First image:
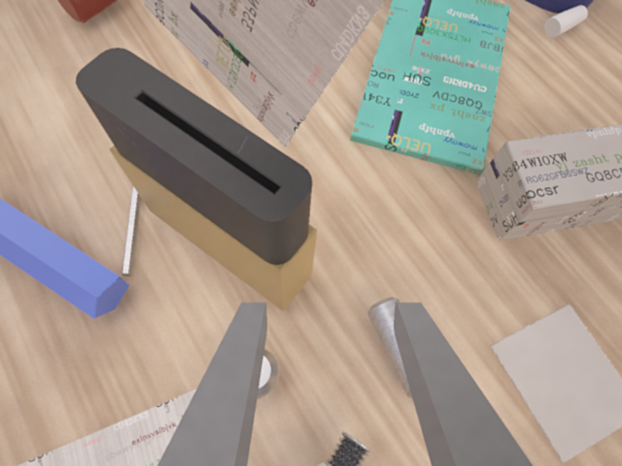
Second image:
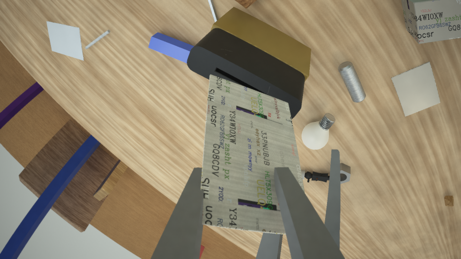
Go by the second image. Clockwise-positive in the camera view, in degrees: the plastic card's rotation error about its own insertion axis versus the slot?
3.9°
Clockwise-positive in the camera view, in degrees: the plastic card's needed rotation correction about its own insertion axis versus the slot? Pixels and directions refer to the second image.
-3.9°
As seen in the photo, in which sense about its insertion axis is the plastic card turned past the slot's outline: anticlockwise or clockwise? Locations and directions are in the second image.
clockwise
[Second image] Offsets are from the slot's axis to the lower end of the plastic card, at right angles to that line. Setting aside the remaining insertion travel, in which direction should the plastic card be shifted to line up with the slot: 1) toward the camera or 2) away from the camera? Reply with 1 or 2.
2
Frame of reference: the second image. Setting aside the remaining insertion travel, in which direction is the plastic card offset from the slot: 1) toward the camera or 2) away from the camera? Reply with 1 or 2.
1
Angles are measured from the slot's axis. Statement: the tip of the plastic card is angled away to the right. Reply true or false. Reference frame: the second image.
false
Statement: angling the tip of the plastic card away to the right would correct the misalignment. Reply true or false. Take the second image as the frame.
true
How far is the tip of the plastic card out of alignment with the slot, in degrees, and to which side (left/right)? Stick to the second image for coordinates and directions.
18.8 degrees, left
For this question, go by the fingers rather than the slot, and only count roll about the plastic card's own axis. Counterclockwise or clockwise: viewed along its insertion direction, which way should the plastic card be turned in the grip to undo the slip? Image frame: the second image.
It should be turned counterclockwise in the grip.
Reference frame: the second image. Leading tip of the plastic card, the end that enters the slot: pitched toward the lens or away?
Toward the lens
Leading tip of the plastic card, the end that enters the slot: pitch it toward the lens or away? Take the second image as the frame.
Away
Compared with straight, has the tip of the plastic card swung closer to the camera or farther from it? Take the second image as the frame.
closer
